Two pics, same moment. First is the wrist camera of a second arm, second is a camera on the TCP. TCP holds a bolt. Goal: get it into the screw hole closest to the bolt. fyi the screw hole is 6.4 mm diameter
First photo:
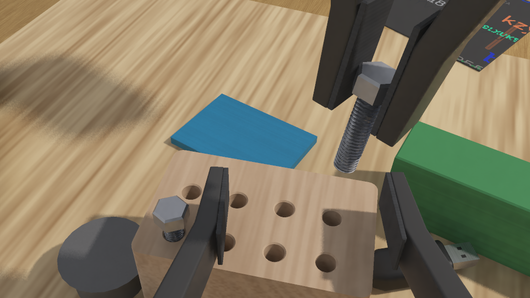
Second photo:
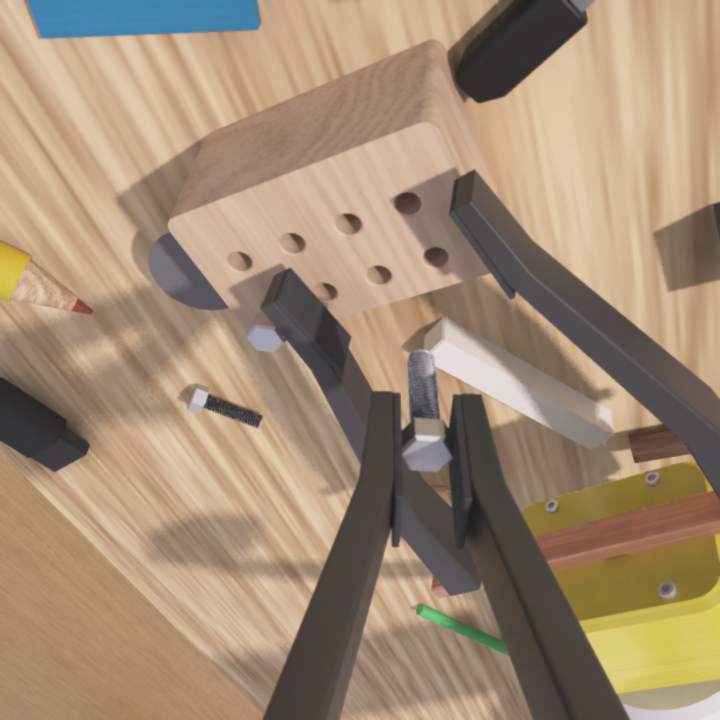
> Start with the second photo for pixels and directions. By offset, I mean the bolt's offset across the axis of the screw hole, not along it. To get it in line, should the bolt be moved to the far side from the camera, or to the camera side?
To the far side from the camera, 2.9 mm.

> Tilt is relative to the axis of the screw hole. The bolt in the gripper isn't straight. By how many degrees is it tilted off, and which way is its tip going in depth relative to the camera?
6.4°, tip away from the camera

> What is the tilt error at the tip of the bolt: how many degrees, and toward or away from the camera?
6.4° away from the camera

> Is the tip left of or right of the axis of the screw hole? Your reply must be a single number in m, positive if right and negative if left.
-0.0018

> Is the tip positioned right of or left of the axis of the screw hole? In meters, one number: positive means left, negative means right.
0.0018
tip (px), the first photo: [344, 165]
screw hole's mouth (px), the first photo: [326, 262]
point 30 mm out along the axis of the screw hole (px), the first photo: [340, 196]
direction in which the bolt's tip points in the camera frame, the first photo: [-0.17, 0.73, 0.66]
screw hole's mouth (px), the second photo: [435, 258]
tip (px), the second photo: [421, 359]
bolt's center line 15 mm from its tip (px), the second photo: [424, 407]
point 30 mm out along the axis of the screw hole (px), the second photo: [430, 343]
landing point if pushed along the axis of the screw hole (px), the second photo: [429, 248]
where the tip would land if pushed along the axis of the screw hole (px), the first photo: [326, 252]
